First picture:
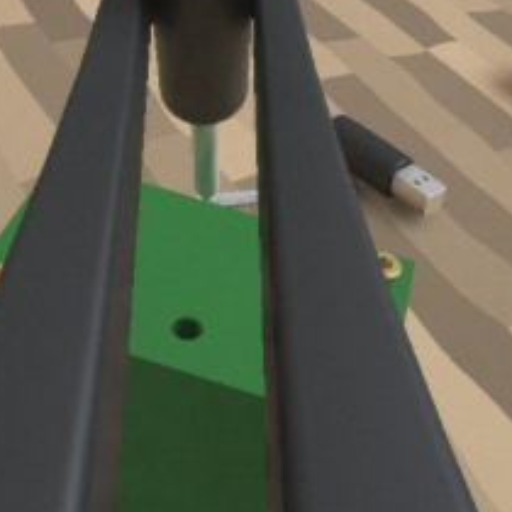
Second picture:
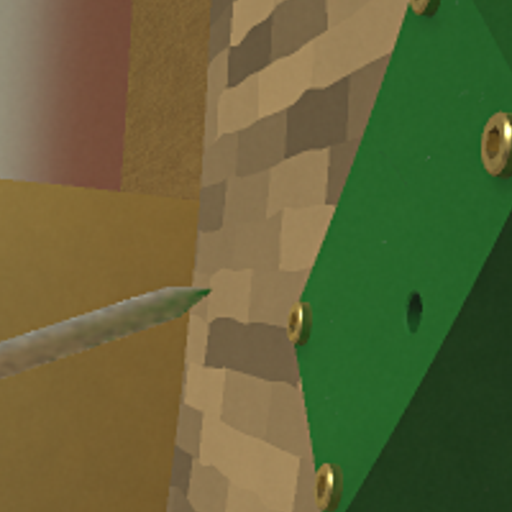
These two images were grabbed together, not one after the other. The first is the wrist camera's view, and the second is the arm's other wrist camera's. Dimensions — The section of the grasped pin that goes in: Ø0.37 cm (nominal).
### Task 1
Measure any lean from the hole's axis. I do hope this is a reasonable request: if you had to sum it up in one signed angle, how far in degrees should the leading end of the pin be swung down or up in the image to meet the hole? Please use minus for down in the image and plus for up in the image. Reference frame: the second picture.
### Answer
-20°
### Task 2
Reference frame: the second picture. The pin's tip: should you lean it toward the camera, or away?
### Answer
toward
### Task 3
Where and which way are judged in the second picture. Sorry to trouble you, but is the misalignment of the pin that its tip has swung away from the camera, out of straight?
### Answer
Yes
